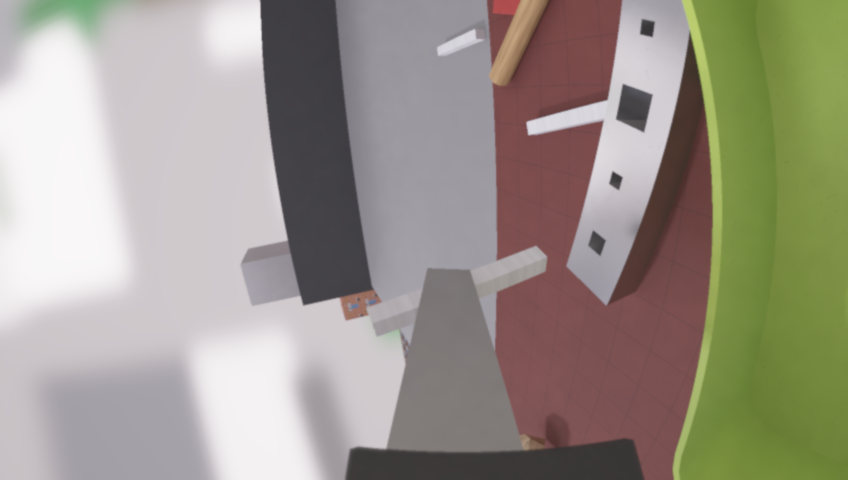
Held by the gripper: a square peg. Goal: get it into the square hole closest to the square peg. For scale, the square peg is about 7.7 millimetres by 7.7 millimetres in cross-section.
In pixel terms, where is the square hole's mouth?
(596, 243)

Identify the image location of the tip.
(540, 258)

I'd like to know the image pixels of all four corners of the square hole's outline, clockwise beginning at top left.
(592, 229), (606, 240), (600, 256), (587, 245)

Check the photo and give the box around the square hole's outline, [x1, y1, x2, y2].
[587, 229, 606, 256]

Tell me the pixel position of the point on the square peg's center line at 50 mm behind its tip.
(423, 304)

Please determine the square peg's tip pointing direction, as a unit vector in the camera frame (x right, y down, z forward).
[0.92, -0.30, 0.24]

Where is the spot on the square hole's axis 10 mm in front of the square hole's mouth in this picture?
(581, 247)

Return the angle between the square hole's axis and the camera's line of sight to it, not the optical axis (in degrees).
45.6°

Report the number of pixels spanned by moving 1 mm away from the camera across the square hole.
1.5

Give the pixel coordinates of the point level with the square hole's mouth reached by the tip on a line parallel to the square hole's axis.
(595, 242)

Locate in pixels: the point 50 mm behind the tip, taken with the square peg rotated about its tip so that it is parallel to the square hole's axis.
(422, 290)

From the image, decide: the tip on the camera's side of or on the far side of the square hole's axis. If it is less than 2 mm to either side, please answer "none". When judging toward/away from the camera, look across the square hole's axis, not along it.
none

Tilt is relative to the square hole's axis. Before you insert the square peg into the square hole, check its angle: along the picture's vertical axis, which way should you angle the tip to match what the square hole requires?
Down

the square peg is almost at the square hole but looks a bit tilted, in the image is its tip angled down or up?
its tip is angled up.

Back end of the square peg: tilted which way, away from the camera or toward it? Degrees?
Away from the camera, 6.0°
